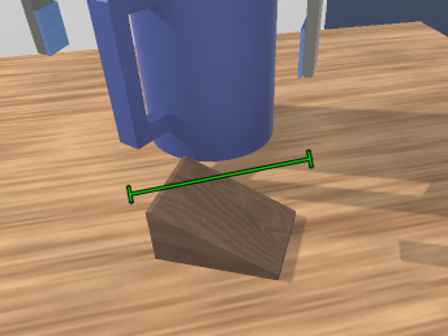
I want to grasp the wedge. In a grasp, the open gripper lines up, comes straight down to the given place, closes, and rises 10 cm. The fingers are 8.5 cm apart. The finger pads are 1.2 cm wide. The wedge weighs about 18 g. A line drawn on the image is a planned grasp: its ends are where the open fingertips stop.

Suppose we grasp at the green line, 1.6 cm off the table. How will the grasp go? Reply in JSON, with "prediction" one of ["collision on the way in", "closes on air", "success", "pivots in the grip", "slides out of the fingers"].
{"prediction": "slides out of the fingers"}
